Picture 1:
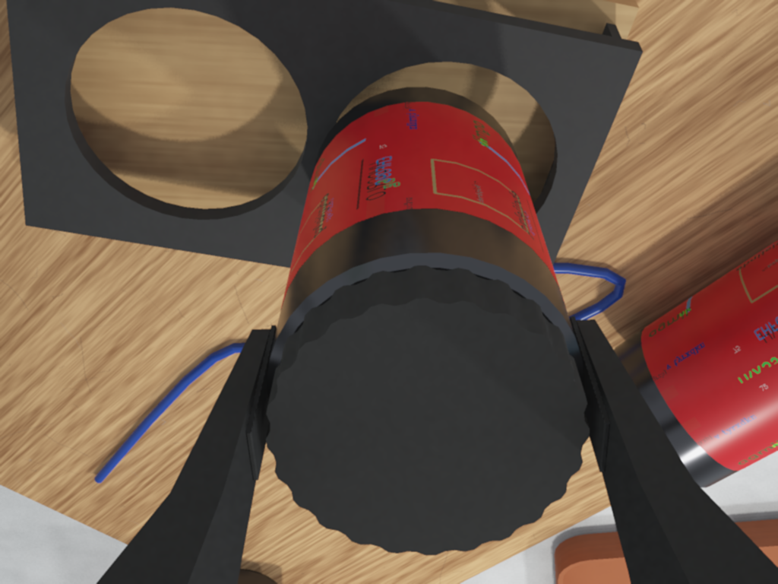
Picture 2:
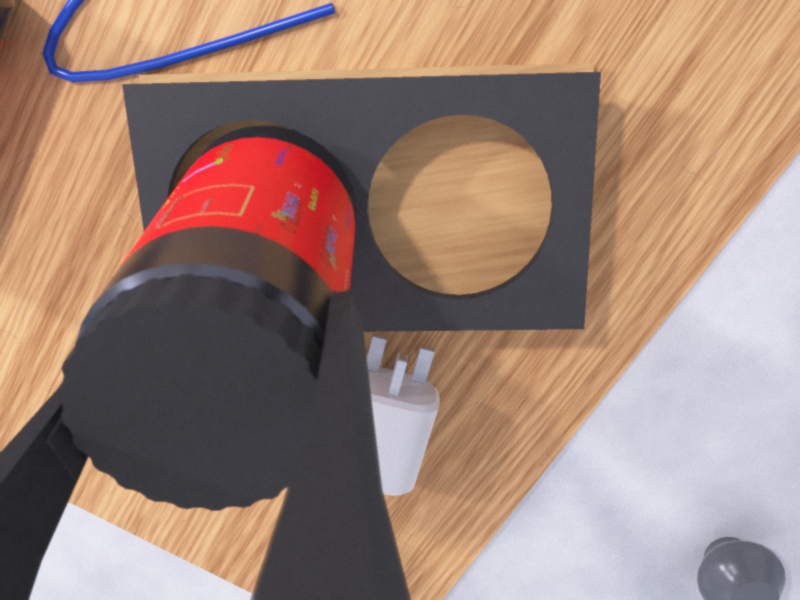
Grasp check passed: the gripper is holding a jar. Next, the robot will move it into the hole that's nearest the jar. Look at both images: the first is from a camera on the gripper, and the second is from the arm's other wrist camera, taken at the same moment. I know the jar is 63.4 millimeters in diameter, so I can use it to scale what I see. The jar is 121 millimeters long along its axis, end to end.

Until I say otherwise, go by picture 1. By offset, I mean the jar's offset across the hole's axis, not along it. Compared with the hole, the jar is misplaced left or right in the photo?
Left

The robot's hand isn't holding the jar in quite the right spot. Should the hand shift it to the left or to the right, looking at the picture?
It should shift it to the right.

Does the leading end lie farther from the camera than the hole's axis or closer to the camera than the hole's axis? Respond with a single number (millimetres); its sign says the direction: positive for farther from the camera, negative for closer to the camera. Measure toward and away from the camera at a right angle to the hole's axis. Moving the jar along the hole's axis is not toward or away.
+2.1

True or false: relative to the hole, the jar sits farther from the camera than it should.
True

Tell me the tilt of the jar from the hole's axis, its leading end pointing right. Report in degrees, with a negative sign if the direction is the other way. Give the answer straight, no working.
-1

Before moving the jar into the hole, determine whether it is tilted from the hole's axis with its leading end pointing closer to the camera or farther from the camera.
farther

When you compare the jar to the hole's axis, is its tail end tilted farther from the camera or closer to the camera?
closer
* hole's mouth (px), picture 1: (441, 168)
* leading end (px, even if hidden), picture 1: (416, 187)
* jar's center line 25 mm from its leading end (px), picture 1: (417, 221)
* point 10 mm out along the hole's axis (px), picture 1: (442, 187)
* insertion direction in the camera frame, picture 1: [0.01, -0.66, 0.75]
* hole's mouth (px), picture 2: (258, 214)
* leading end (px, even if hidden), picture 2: (272, 207)
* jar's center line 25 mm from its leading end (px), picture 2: (261, 235)
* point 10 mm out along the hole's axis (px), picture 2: (252, 220)
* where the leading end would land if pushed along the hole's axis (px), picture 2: (275, 203)
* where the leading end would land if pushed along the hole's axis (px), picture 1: (416, 175)

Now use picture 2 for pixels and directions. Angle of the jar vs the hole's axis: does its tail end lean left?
no

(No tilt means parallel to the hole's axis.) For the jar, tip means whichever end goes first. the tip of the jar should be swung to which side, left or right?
right
